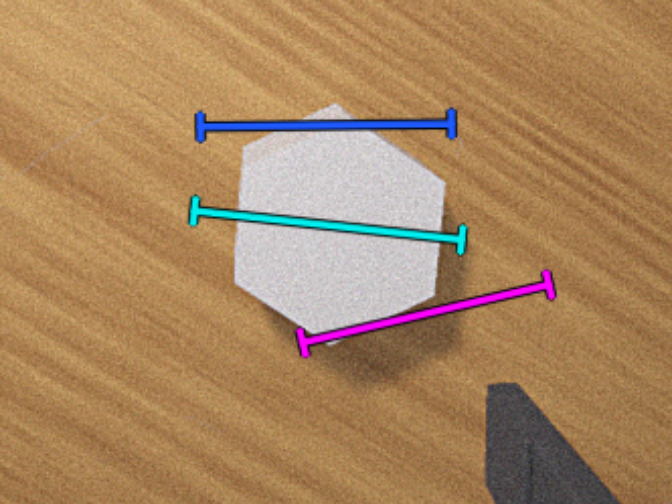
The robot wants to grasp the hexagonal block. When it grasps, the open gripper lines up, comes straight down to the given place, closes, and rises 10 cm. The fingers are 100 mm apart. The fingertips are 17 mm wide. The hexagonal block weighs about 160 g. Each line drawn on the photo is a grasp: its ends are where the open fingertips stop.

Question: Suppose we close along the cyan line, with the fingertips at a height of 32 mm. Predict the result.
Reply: It's held firmly, and lifts cleanly.
